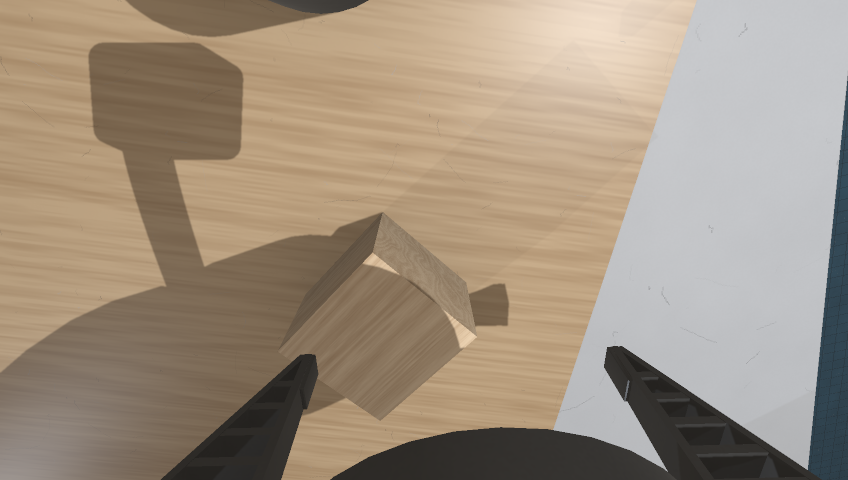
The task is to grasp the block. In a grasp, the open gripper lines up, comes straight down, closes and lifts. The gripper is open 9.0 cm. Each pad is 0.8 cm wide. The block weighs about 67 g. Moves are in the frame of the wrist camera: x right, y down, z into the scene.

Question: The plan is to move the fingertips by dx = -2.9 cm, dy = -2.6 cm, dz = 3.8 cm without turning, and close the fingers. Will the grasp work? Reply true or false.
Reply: false
